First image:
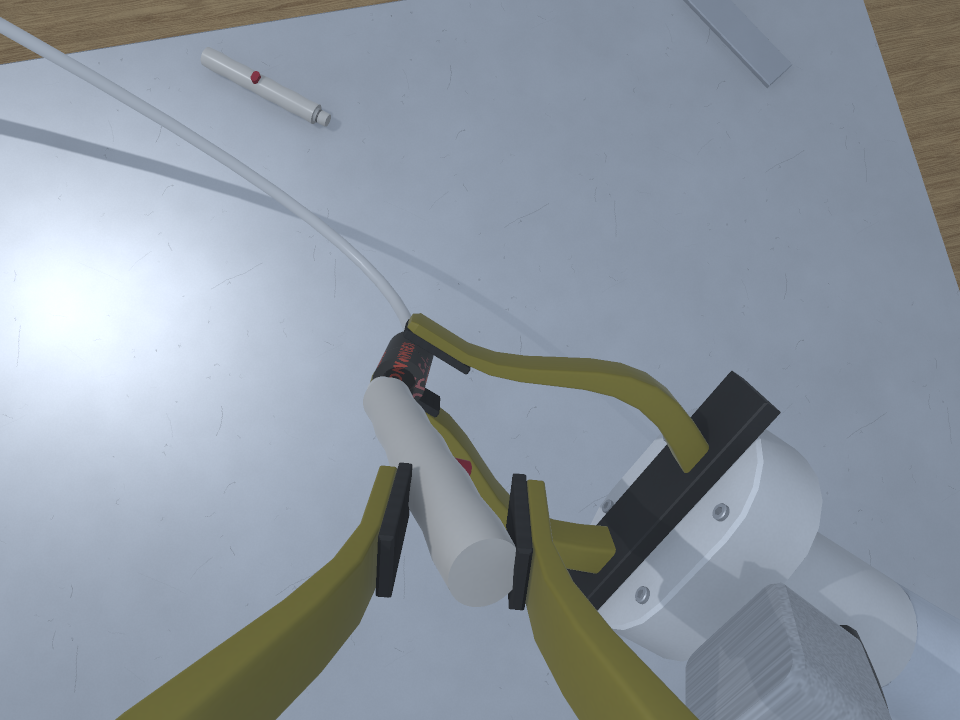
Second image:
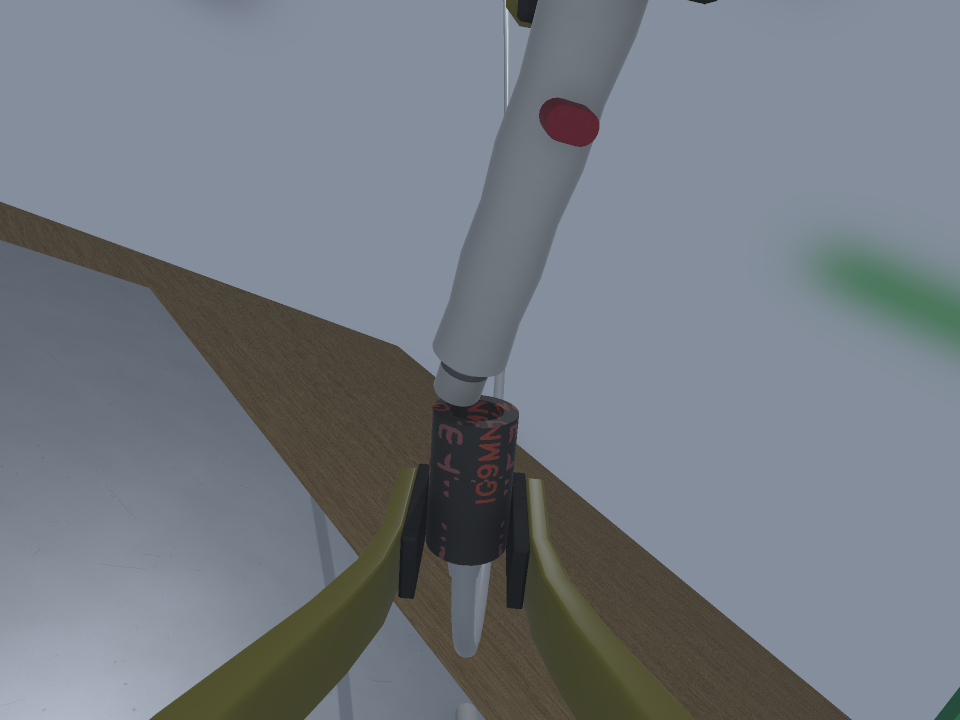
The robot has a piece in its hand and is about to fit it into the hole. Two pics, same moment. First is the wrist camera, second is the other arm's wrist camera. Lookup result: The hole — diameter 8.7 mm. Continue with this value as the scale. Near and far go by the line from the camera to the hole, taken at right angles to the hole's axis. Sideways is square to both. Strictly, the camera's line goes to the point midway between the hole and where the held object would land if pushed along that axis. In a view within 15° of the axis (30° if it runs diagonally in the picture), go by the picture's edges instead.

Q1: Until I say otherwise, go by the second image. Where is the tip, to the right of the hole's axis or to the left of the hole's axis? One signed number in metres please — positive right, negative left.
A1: -0.0033

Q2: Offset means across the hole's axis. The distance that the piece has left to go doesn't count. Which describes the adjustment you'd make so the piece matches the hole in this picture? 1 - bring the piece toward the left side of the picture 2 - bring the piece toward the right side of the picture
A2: 2

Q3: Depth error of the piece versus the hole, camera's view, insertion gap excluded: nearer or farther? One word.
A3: farther

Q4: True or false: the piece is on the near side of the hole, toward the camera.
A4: False

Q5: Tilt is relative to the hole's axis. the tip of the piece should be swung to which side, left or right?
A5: right

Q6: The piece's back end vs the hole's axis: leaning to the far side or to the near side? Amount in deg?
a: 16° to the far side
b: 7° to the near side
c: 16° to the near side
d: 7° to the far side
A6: c
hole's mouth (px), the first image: (398, 383)
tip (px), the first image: (381, 390)
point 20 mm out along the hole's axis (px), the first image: (385, 416)
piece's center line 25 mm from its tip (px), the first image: (402, 427)
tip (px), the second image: (456, 391)
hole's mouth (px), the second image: (475, 409)
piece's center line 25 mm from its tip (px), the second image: (505, 252)
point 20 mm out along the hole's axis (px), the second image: (485, 283)
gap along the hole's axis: 0.0018 m
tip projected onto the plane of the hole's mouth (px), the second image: (455, 401)
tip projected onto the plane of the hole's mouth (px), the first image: (382, 387)

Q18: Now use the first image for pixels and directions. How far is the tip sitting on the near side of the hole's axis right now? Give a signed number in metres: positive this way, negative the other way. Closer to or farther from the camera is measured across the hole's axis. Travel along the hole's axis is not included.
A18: -0.0028

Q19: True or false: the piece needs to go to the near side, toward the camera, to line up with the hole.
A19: True
